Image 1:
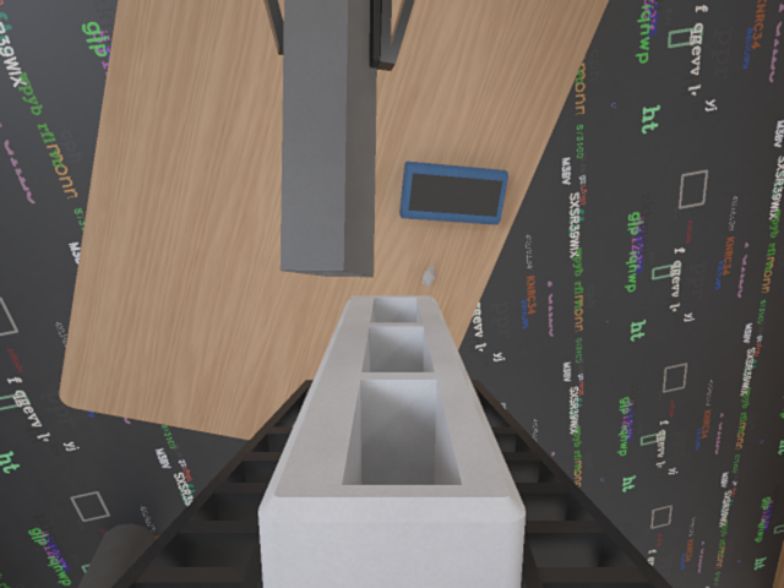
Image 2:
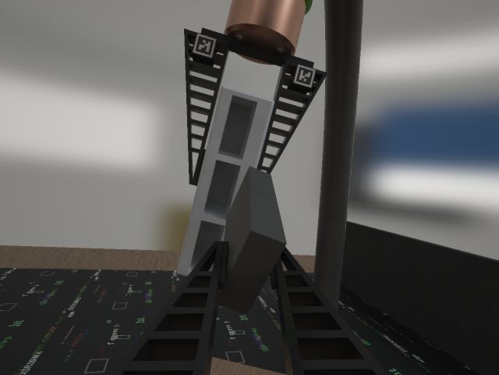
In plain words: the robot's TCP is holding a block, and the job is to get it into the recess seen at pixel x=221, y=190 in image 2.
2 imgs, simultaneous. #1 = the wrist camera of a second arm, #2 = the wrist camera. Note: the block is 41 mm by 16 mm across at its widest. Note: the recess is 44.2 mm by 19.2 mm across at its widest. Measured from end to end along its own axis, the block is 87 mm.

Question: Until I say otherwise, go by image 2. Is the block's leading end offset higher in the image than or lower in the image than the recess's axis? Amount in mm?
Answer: 0.5 mm higher
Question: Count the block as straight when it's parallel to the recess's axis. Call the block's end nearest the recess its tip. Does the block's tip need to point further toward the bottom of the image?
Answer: Yes
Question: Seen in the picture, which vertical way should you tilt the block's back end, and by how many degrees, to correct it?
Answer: Up, 11°
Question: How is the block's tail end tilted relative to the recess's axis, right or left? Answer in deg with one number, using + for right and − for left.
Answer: -4
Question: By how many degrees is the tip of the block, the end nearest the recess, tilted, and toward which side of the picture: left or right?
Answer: 4° to the right
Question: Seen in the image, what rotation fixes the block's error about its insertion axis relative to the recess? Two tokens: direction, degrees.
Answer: anticlockwise 8
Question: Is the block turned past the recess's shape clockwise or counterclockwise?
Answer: clockwise
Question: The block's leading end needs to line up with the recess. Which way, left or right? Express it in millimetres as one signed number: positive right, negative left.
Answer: -19.1
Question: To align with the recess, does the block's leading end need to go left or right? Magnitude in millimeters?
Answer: 19.1 mm left
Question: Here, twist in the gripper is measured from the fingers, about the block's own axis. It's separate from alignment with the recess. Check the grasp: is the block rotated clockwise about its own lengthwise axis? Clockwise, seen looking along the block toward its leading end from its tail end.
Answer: yes
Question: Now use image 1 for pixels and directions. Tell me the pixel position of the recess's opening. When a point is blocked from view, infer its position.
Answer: (397, 346)
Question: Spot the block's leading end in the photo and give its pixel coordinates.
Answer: (333, 274)
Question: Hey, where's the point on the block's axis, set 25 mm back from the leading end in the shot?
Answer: (335, 187)
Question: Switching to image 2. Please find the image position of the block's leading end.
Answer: (248, 195)
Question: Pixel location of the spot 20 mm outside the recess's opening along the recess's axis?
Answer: (221, 195)
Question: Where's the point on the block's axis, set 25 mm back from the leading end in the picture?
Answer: (248, 211)
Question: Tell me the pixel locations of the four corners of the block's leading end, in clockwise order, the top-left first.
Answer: (249, 165), (271, 174), (247, 223), (226, 215)
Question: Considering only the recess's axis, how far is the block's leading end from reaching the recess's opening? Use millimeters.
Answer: 23.2 mm
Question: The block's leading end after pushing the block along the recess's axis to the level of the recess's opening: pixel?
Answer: (246, 189)
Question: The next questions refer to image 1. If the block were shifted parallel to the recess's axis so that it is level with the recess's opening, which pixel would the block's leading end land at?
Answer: (335, 351)
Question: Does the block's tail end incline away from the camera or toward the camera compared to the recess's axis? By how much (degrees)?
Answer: 11° away
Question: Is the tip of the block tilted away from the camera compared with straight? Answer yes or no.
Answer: no
